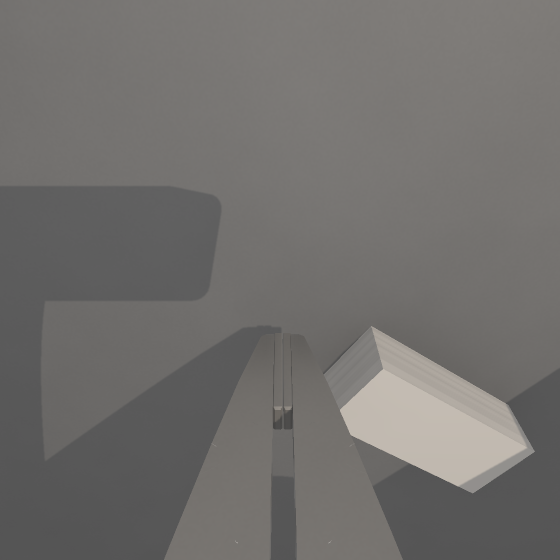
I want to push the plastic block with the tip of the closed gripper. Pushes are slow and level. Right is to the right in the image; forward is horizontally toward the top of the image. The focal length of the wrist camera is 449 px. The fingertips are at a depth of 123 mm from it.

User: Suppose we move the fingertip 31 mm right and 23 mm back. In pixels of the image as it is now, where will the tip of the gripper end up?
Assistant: (386, 402)

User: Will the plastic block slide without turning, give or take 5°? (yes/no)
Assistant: yes
